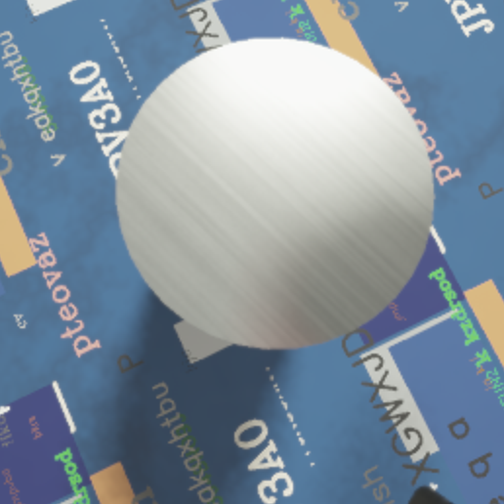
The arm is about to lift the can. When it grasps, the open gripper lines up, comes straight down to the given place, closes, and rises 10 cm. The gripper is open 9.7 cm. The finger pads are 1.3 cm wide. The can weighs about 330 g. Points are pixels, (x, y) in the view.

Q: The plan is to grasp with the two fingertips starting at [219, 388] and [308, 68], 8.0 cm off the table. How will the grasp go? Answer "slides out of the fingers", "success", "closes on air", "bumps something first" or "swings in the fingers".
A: success
